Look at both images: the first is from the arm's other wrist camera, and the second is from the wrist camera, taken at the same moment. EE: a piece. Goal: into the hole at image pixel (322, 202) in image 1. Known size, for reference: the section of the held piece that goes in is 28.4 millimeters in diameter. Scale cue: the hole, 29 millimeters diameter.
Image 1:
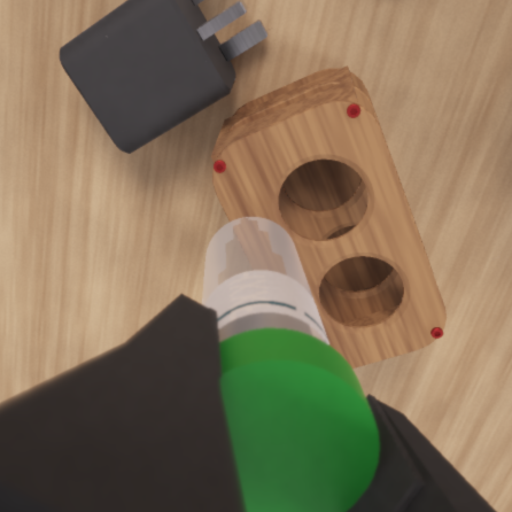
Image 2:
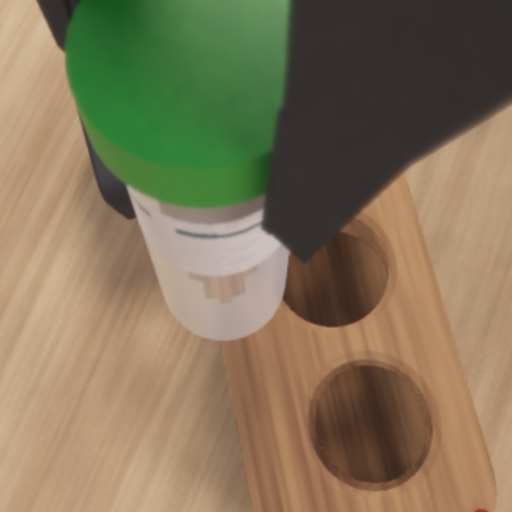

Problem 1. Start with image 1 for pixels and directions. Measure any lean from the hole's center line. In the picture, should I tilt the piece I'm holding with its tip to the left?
No

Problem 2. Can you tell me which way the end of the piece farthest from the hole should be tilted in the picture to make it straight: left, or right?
Left

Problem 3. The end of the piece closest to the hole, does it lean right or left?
It leans left.

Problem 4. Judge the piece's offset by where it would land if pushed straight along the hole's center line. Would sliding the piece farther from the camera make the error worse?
Yes

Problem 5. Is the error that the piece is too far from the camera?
Yes

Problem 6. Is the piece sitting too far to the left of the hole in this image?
Yes

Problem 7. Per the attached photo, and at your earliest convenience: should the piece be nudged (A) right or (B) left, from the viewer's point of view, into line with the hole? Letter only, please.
A

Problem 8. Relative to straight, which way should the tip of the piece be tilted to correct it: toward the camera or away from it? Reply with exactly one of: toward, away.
toward
